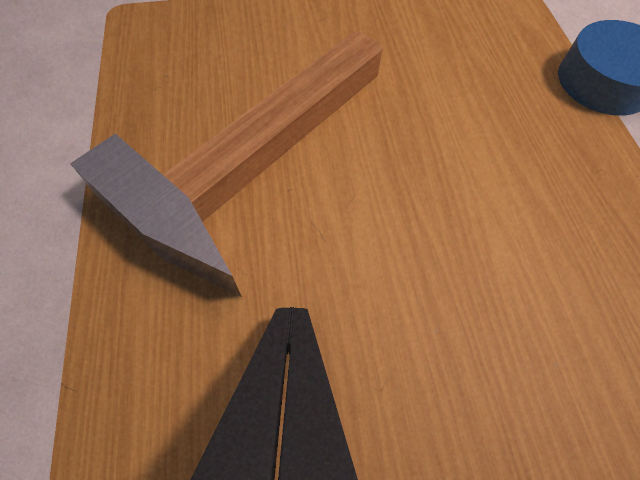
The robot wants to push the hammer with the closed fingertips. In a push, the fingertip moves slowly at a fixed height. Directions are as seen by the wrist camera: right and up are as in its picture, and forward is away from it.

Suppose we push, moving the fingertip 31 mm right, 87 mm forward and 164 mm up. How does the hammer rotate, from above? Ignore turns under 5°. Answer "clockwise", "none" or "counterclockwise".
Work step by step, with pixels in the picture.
The push goes from (292, 312) to (349, 28).
In the picture, it goes mostly up.
The center of mass is at (166, 199).
The push's line passes right of the center of mass.
Pushing up, right of the center of mass, turns it counterclockwise.
Answer: counterclockwise
